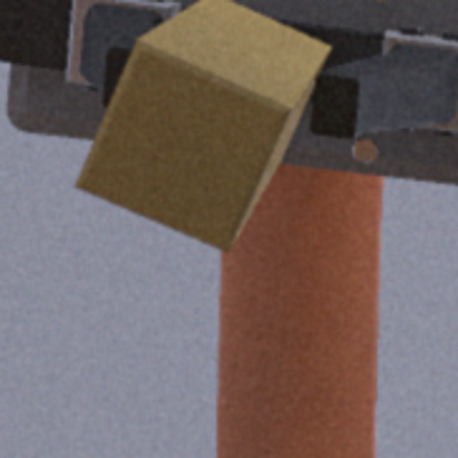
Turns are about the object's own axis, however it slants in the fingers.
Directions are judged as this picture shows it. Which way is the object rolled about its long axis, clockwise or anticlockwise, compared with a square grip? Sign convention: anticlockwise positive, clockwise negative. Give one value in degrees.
-18
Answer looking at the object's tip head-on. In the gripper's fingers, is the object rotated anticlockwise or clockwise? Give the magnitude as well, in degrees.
Clockwise, 18 degrees
